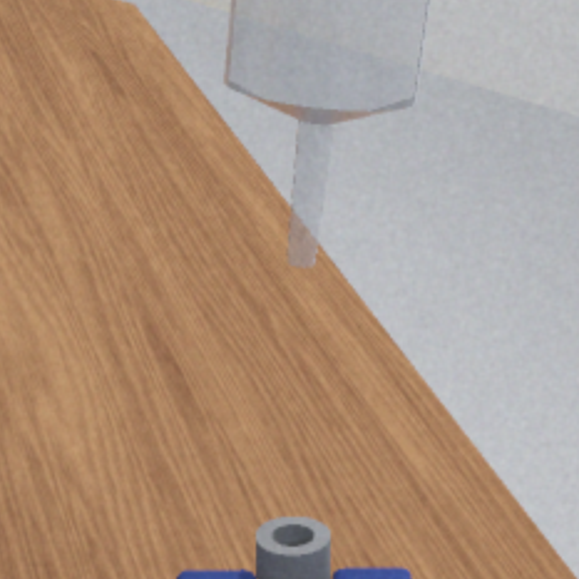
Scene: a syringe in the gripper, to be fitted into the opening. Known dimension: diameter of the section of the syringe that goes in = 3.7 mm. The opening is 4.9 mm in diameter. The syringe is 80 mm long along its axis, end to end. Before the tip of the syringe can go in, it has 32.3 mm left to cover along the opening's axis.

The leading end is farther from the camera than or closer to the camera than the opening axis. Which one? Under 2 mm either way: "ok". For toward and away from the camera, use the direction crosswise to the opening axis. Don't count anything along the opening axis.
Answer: ok
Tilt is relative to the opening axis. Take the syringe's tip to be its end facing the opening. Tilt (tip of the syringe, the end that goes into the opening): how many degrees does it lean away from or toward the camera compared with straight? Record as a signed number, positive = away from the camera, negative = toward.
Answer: -3°
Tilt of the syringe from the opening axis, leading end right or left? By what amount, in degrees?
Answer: 7 degrees left
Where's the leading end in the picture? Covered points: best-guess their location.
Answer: x=300, y=263
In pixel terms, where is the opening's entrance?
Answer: x=293, y=535
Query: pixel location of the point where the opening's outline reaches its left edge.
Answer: x=271, y=535
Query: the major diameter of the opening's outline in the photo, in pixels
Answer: 43
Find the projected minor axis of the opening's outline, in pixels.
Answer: 22
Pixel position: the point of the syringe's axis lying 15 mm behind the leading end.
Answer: x=317, y=118
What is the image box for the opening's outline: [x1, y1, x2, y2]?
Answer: [271, 524, 314, 546]
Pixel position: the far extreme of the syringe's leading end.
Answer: x=300, y=259
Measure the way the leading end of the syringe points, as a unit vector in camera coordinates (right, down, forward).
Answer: [-0.10, 0.92, 0.38]
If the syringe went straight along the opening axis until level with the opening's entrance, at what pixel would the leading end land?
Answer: x=303, y=533
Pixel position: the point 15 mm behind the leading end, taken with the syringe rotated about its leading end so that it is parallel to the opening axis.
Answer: x=298, y=119
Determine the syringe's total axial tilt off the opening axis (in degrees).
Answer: 7
